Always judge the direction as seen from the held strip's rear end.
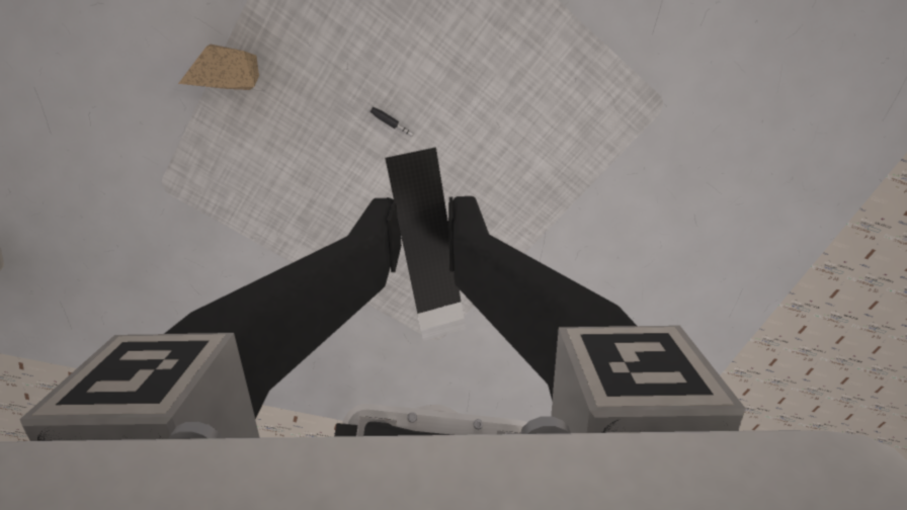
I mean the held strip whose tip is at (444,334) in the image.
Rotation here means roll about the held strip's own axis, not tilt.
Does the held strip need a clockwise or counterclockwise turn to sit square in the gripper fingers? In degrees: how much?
clockwise, 16°
